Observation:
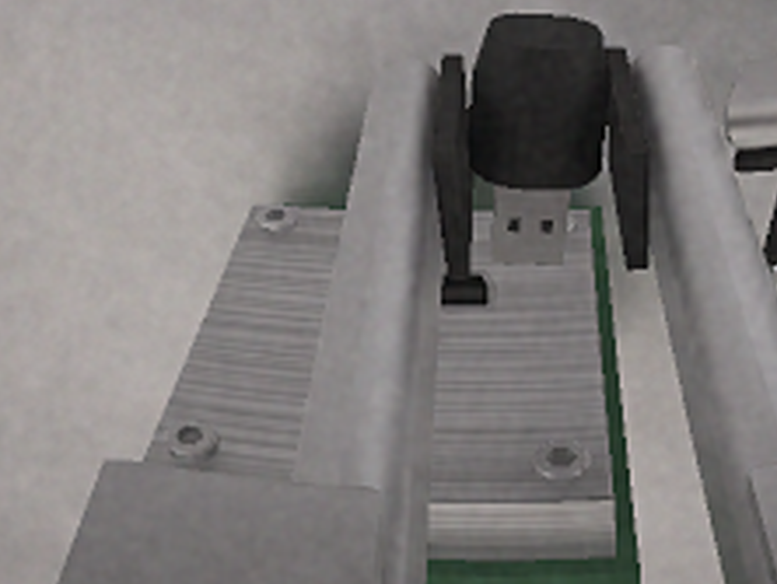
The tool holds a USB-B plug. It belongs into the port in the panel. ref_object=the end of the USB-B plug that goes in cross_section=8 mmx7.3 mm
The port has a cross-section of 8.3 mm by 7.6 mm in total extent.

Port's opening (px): (458, 290)
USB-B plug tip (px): (525, 249)
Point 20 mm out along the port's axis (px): (445, 185)
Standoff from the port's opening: 23.6 mm
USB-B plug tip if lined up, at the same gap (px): (442, 164)
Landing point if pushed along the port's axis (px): (538, 377)
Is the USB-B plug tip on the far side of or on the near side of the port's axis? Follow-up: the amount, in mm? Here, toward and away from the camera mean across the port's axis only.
19.7 mm to the near side
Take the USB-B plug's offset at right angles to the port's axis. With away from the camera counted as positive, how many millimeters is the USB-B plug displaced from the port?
-19.7 mm
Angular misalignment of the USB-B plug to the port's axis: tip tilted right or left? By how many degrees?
8° left
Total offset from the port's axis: 21.7 mm
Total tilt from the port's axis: 10°
